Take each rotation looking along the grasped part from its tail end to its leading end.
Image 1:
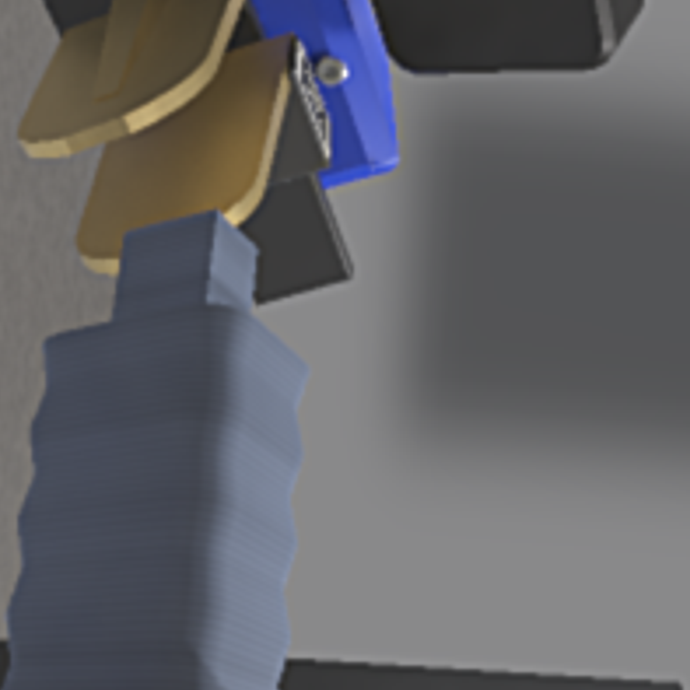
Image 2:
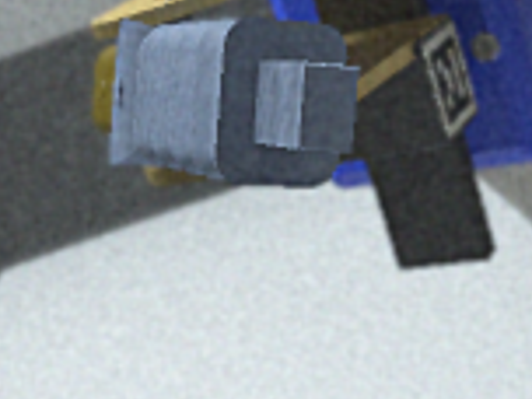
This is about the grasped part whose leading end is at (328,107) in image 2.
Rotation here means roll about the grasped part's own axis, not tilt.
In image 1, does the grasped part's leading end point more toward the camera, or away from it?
Away

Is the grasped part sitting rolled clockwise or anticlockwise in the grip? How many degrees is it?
26° anticlockwise
